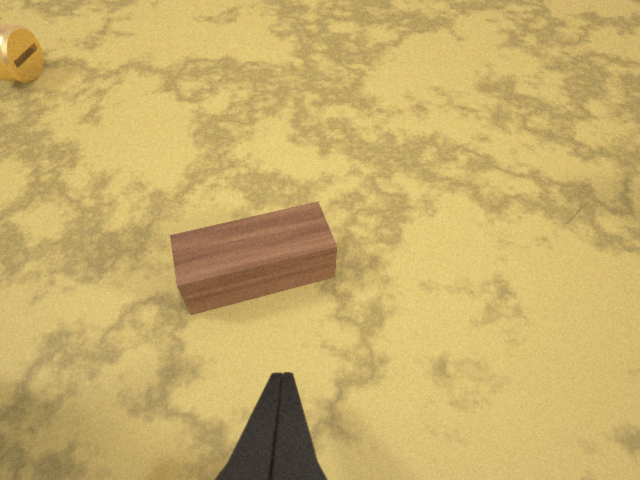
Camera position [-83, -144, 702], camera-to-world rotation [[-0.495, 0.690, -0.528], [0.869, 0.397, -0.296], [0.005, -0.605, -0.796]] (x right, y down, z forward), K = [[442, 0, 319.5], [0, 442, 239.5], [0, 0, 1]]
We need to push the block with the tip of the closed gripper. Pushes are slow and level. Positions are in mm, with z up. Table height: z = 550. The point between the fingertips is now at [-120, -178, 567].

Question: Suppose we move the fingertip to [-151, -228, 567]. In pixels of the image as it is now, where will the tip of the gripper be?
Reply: [214, 244]

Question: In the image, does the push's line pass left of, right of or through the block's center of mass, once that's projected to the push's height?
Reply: Left of it

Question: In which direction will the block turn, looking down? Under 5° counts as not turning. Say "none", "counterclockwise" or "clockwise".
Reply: clockwise

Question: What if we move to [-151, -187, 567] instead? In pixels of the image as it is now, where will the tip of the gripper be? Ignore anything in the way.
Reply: [306, 290]
